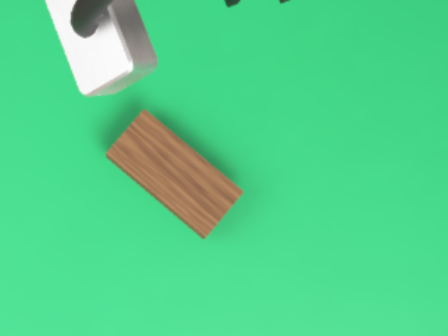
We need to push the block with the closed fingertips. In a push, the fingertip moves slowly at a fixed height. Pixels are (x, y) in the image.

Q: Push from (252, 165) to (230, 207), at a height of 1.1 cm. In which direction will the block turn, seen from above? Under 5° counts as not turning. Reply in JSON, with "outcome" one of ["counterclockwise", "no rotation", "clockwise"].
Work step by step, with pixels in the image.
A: In the image, it goes mostly down.
The center of mass is at (173, 174).
The push's line passes right of the center of mass.
Pushing down, right of the center of mass, turns it clockwise.
Answer: {"outcome": "clockwise"}
